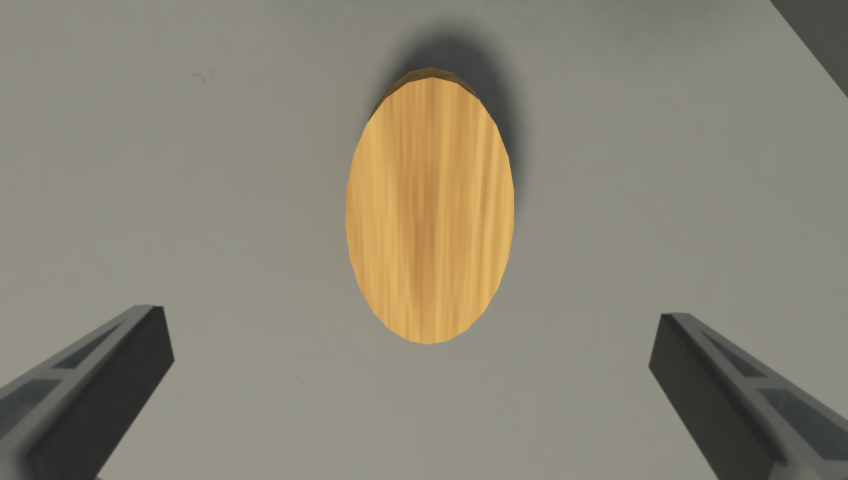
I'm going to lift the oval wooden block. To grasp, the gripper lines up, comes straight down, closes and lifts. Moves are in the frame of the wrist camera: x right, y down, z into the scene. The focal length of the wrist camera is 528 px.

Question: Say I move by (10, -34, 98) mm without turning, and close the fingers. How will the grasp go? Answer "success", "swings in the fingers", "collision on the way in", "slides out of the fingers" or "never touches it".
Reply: success

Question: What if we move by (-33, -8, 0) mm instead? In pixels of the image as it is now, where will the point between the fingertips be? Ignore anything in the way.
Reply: (252, 296)

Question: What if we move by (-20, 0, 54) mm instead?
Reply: (350, 304)
